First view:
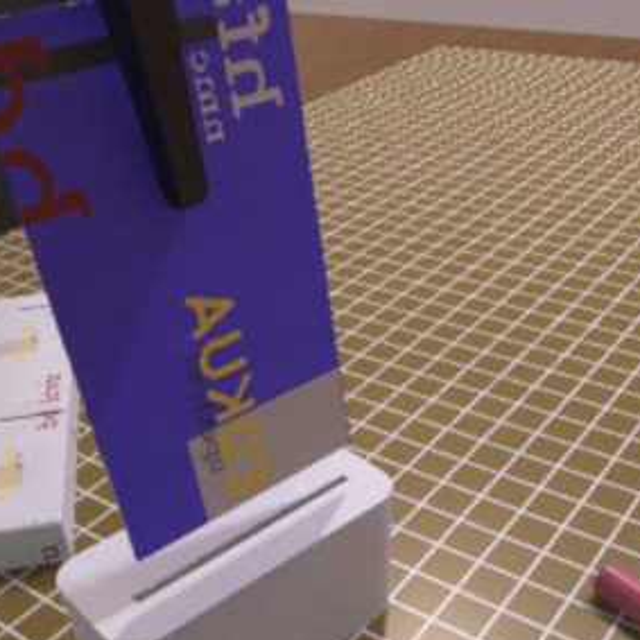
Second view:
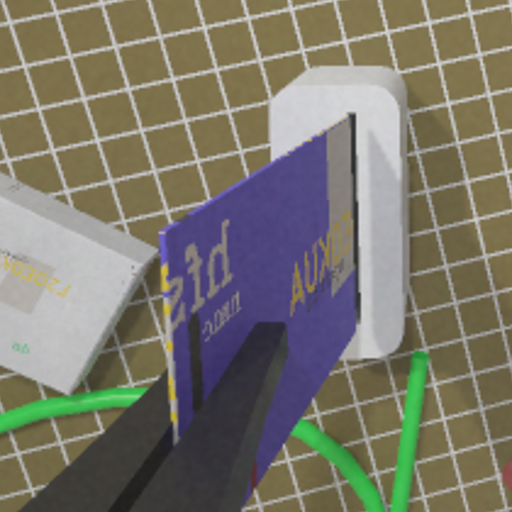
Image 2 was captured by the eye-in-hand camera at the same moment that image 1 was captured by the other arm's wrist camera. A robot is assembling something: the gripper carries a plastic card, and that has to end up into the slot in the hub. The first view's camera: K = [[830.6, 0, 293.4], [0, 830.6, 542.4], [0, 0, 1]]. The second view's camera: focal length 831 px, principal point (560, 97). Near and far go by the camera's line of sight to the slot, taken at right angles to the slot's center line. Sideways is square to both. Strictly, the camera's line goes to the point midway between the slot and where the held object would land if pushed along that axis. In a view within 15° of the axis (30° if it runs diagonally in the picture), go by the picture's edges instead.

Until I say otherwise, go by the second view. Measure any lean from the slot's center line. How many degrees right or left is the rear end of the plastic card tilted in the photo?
9° left.

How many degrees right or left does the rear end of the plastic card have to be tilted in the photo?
9° right.

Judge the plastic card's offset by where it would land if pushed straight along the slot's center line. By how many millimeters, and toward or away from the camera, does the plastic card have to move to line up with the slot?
1.6 mm away from the camera.
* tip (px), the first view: (251, 498)
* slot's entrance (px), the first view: (248, 533)
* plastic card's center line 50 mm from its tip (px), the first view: (193, 245)
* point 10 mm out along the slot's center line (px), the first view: (243, 495)
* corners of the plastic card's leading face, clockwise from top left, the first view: (142, 557), (343, 445), (346, 446), (144, 559)
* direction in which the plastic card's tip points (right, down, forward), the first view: [0.17, 0.82, 0.55]
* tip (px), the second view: (351, 226)
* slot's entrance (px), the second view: (354, 221)
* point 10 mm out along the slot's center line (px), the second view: (349, 234)
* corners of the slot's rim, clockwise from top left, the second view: (347, 115), (355, 114), (360, 322), (353, 323)
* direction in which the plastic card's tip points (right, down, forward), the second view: [0.04, -0.16, 0.99]
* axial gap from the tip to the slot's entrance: 8.6 mm
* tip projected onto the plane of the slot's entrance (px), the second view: (355, 215)
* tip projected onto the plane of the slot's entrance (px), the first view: (254, 530)

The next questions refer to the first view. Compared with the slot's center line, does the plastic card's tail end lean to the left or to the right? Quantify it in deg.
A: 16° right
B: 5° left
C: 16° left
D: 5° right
B

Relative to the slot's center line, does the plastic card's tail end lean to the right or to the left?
left
